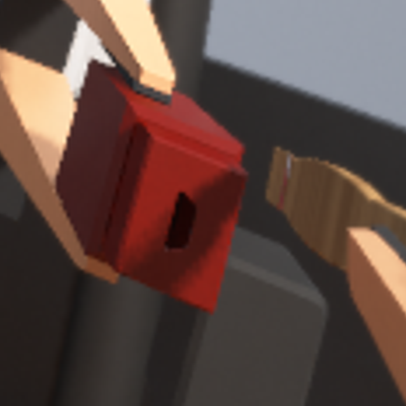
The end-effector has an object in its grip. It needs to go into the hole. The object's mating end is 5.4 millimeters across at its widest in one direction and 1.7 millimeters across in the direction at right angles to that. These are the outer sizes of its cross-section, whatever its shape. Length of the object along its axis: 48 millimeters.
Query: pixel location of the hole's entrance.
[181, 223]
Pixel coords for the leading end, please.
[277, 174]
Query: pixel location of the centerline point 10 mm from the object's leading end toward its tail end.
[319, 202]
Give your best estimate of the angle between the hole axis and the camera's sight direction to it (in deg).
21 degrees
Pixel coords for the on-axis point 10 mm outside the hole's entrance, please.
[207, 258]
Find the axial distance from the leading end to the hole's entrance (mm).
4.4 mm
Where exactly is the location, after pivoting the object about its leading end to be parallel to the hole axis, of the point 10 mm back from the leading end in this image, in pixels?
[313, 206]
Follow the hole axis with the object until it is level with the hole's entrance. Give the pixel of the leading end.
[263, 162]
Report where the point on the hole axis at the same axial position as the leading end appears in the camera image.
[192, 237]
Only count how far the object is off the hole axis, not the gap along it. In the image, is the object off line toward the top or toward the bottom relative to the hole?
Toward the top
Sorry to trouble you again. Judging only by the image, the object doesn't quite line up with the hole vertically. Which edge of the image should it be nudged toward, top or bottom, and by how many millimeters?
Bottom, 6.3 mm
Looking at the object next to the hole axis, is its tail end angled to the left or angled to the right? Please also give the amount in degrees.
Right, 4 degrees
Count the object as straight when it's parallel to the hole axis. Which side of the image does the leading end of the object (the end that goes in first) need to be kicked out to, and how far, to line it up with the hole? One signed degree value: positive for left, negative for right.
-4°
